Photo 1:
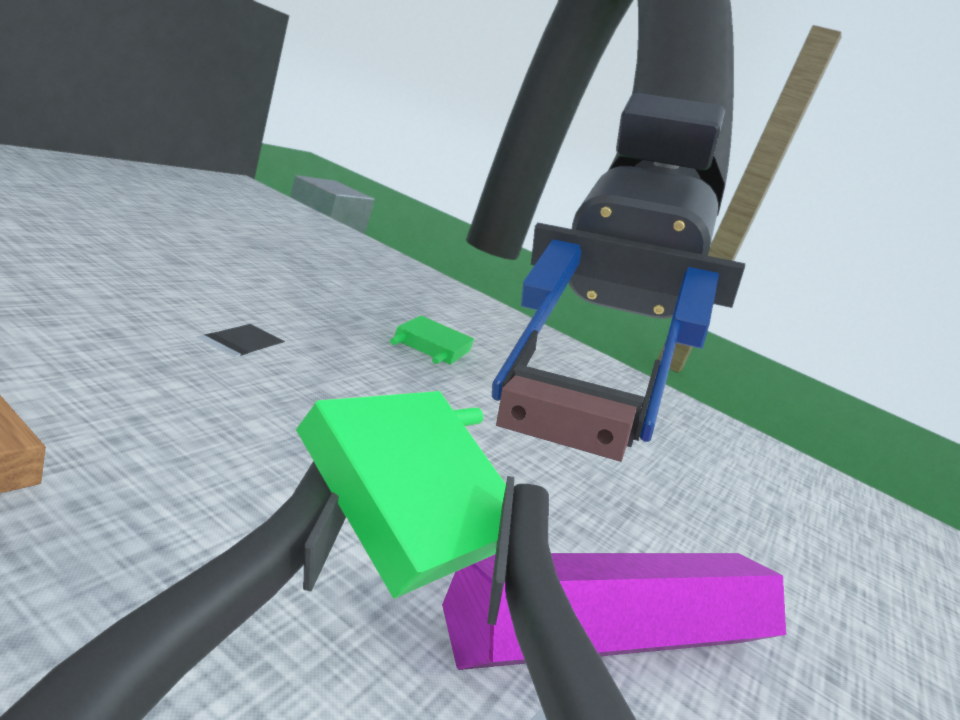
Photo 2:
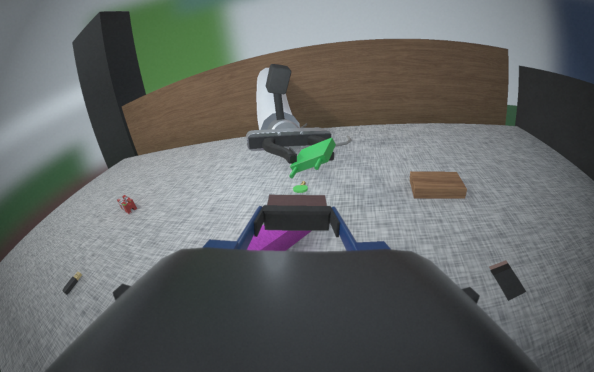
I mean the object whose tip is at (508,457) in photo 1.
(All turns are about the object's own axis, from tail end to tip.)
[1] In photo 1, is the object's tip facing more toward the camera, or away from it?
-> away
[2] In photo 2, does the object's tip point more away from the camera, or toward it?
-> toward
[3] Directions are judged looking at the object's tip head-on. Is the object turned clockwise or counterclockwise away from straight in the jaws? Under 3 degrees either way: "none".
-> counterclockwise
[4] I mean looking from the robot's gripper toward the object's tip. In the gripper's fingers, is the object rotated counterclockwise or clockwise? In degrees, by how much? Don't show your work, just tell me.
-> clockwise, 36 degrees
